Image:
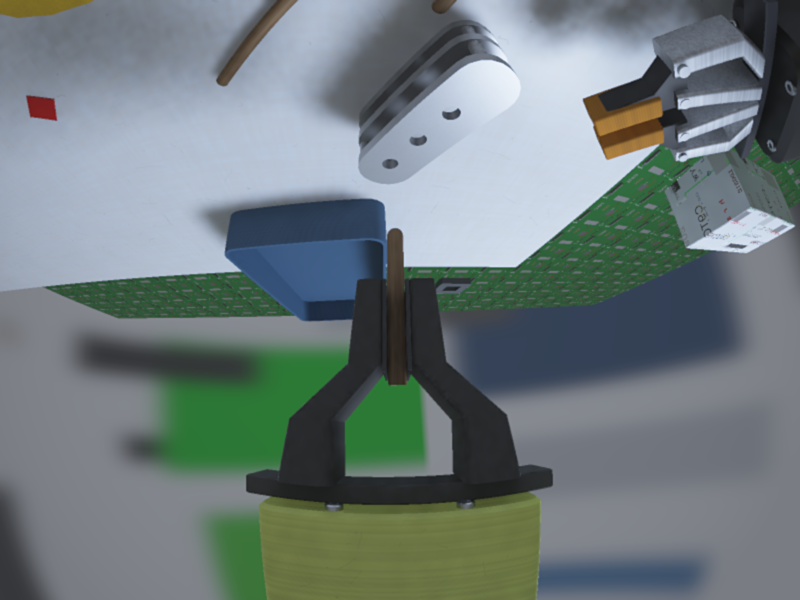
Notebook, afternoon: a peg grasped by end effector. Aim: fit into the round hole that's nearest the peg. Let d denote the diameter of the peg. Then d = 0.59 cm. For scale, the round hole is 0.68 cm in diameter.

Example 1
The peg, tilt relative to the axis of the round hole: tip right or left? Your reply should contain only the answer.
right

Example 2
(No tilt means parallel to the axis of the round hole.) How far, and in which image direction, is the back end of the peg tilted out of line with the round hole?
3° to the left

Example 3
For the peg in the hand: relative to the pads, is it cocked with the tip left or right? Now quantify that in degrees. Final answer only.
0 deg
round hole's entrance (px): (390, 163)
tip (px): (395, 228)
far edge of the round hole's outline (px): (390, 168)
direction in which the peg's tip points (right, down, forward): [-0.02, -0.96, 0.28]
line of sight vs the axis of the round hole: 50 deg
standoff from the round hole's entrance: 31.5 mm
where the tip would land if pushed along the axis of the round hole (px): (390, 163)
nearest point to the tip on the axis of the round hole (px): (394, 229)
